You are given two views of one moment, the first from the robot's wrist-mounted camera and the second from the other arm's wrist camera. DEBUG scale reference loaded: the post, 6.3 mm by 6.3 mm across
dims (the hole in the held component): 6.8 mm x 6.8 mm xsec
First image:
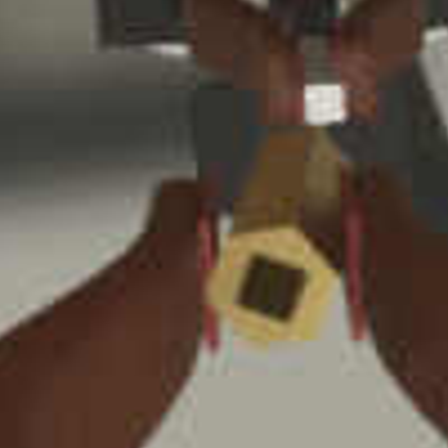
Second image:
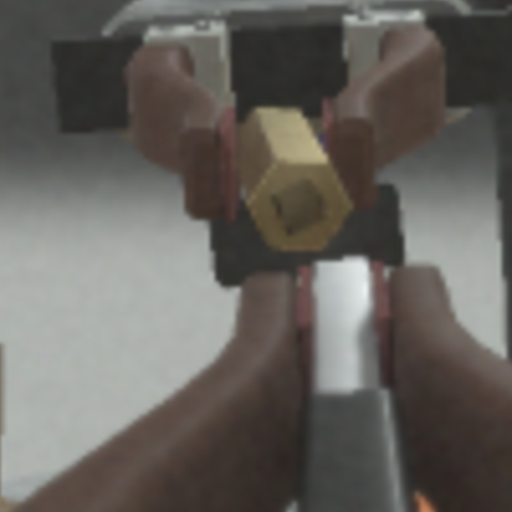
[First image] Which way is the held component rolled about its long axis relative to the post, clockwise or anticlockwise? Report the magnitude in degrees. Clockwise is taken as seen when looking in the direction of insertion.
clockwise, 22 degrees
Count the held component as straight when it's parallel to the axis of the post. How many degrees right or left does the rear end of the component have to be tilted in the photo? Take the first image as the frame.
6° right.
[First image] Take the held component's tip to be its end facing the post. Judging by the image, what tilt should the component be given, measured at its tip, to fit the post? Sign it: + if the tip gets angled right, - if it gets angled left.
-6°
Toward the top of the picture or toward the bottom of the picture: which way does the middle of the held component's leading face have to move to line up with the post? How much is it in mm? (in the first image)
up, 2 mm
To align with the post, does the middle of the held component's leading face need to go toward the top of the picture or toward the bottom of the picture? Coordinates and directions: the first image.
up
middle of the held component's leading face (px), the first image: [300, 172]
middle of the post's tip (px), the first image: [324, 103]
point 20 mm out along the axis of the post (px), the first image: [331, 135]
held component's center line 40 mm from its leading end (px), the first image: [273, 279]
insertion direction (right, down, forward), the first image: [0.00, -0.20, 0.98]
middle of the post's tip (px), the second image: [341, 285]
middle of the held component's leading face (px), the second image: [299, 206]
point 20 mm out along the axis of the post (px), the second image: [338, 240]
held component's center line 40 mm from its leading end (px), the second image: [275, 149]
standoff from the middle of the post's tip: 33 mm
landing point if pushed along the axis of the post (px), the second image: [297, 273]
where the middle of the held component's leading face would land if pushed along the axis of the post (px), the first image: [293, 116]
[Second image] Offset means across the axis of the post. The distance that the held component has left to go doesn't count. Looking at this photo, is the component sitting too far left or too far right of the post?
It's sitting too far left.
